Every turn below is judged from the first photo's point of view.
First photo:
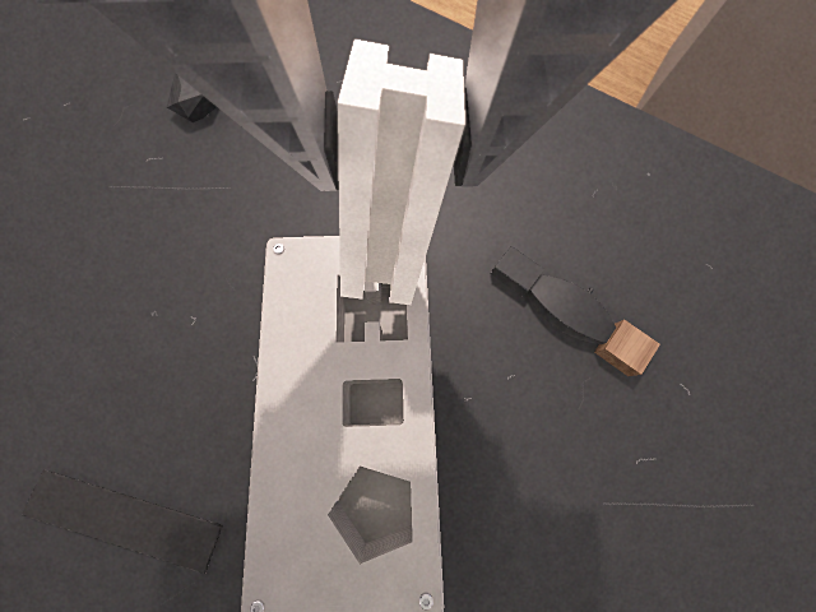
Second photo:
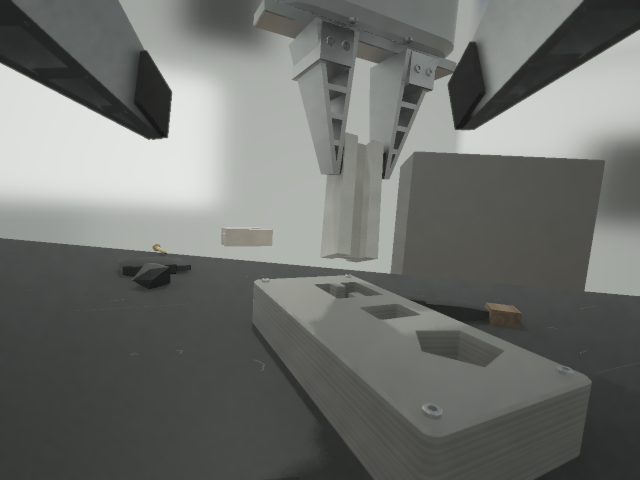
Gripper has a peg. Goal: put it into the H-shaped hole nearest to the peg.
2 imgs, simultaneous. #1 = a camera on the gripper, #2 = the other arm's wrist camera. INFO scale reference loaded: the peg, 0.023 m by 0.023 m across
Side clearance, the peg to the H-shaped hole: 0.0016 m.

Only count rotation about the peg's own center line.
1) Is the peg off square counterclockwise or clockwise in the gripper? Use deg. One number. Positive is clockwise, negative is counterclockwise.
5

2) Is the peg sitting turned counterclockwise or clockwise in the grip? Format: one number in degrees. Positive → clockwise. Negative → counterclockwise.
5
